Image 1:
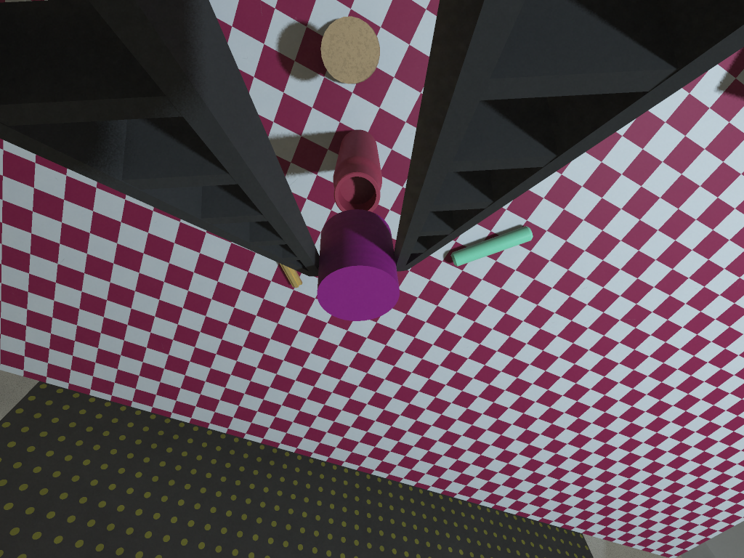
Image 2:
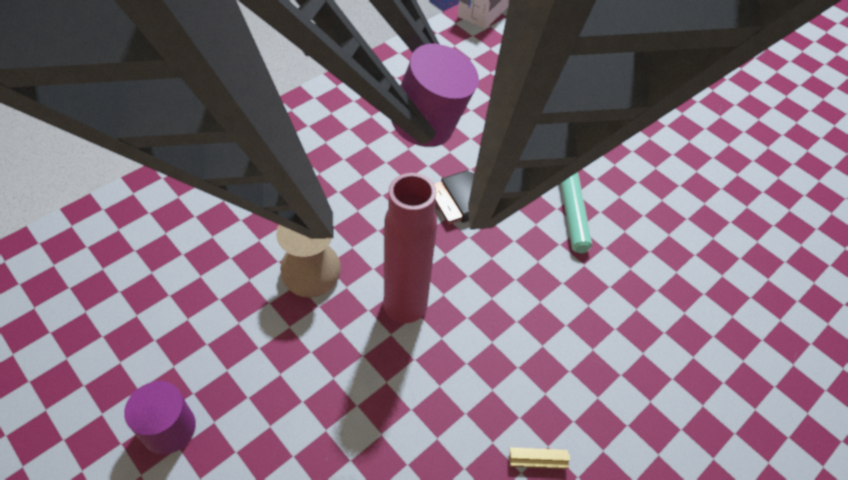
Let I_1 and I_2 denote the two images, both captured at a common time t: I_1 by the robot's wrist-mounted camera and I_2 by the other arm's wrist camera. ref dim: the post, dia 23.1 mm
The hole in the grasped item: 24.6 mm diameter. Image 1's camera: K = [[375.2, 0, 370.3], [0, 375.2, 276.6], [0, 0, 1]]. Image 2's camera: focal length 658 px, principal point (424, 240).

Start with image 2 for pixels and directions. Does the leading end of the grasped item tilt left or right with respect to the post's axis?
Left
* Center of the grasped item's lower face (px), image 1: (356, 238)
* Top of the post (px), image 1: (357, 195)
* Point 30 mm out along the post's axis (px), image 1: (356, 218)
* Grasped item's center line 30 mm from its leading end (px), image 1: (358, 295)
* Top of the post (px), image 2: (412, 190)
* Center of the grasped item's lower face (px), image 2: (421, 121)
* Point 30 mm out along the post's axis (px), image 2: (415, 146)
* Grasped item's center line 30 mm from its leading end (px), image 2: (445, 70)
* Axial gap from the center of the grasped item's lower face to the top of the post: 46.1 mm
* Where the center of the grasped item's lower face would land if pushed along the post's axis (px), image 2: (416, 191)
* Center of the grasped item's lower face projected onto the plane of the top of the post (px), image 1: (357, 199)
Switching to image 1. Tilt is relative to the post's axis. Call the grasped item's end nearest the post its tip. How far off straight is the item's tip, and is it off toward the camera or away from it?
15°, toward the camera
